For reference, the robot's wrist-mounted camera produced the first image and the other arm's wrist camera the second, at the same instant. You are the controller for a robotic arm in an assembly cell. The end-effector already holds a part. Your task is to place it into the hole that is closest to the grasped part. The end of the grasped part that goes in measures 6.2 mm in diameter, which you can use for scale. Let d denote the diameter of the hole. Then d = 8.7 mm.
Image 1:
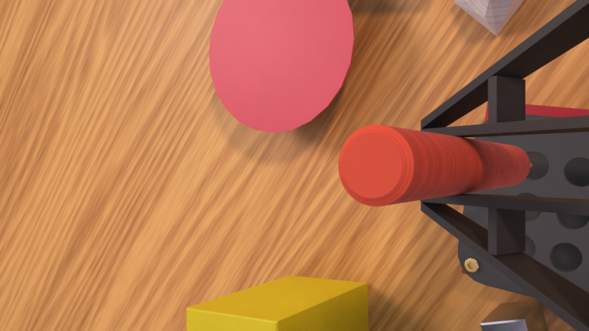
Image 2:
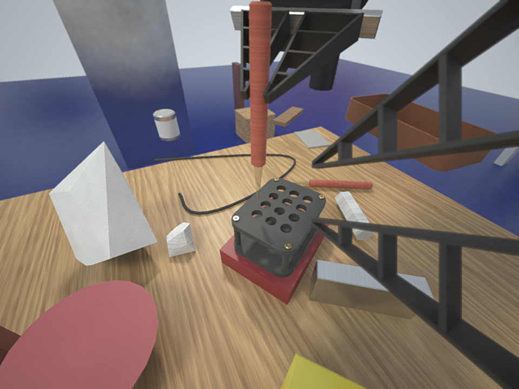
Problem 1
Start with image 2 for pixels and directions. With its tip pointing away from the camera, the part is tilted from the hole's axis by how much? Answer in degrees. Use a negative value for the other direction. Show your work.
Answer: If it were straight, the part would be seen about 49° from end-on
It's seen about 49° from end-on
Its tail end leans 49 - 49 = 0°
Final answer: 0
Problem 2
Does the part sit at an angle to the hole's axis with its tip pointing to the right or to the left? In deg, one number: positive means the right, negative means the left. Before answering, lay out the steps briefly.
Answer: Tip at (257, 197)
50 mm back along its center line: (258, 133)
If it were straight, that would be at (258, 133)
The difference has a component of 0.0 px to the left
At about 1.73 px/mm, that's 0.0 / 1.73 = 0.0 mm
Its tail end leans asin(0.0 / 50) = 0° that way
Final answer: 0
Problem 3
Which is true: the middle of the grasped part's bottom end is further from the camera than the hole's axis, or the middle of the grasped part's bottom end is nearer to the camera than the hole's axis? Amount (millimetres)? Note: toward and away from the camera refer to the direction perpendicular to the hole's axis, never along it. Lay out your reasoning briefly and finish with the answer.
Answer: Tip at (257, 197), hole at (256, 214)
Gap along the axis ≈ 15.2 mm
Pushed straight in, it lands at (257, 212)
Its miss has a component of 1.3 px further from the camera
Scale that way ≈ 0.93 px/mm
Offset = 1.3 / 0.93 = 1.4 mm
Final answer: 1.4 mm further
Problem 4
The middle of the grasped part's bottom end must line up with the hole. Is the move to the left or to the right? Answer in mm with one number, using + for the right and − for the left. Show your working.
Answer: Tip at (257, 197), hole at (256, 214)
Gap along the axis ≈ 15.2 mm
Pushed straight in, it lands at (257, 212)
Its miss has a component of 0.7 px to the right
Scale that way ≈ 1.3 px/mm
Offset = 0.7 / 1.3 = 0.5 mm
Final answer: -0.5
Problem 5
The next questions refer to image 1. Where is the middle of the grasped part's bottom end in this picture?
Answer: (530, 165)
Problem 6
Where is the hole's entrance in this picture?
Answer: (533, 165)
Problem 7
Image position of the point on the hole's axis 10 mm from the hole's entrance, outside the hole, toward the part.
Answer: (527, 165)
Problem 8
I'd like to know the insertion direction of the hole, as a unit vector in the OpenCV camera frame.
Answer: [0.53, 0.00, 0.85]
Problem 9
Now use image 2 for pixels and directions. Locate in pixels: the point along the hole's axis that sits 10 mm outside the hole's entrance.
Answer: (257, 204)
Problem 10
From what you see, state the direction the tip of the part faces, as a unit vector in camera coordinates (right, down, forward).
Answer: [-0.02, 0.76, 0.64]
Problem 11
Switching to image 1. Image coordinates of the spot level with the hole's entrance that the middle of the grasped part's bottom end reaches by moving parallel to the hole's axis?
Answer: (538, 165)
